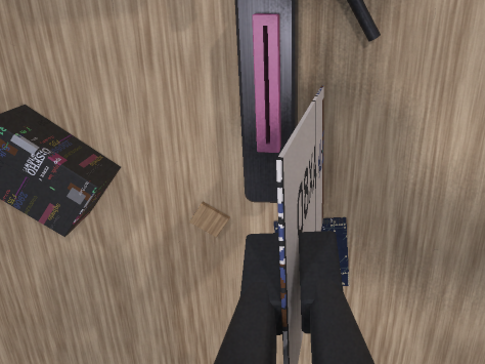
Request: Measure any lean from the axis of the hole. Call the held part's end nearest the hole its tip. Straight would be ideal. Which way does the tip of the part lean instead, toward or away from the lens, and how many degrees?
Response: Away from the lens, 3°
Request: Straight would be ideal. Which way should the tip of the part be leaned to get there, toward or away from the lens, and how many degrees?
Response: Toward the lens, 3°
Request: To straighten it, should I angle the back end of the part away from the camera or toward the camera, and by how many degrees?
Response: Away from the camera, 3 degrees
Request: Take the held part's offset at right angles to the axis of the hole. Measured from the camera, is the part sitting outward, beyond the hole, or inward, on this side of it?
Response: Outward
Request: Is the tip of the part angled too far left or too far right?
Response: Too far right
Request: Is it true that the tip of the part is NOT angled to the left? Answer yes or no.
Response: yes
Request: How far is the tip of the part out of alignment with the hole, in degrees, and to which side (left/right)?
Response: 7 degrees, right
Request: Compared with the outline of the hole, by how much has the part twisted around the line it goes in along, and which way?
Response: Anticlockwise, 2°.
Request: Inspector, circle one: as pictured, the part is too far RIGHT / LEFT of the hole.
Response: Right
